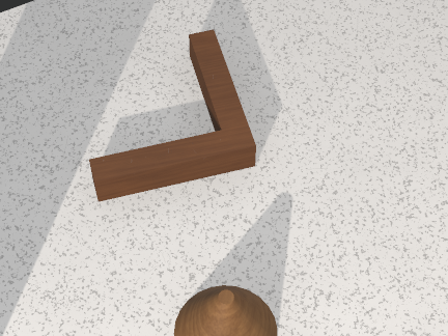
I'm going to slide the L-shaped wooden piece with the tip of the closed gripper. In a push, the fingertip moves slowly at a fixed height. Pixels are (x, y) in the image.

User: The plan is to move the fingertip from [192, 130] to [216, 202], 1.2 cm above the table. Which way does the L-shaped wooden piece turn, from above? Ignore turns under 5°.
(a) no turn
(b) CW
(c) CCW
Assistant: a
